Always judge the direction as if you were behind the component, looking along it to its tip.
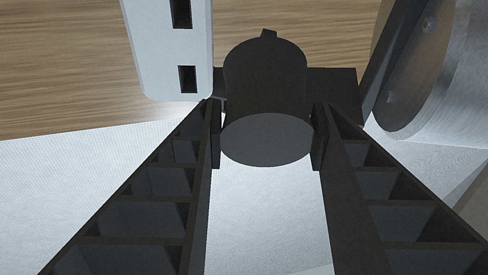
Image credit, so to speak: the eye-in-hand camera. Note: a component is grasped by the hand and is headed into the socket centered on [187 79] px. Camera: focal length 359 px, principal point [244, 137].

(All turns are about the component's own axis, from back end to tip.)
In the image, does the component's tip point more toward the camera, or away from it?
away

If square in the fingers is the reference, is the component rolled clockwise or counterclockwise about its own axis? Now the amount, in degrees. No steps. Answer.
clockwise, 13.8°
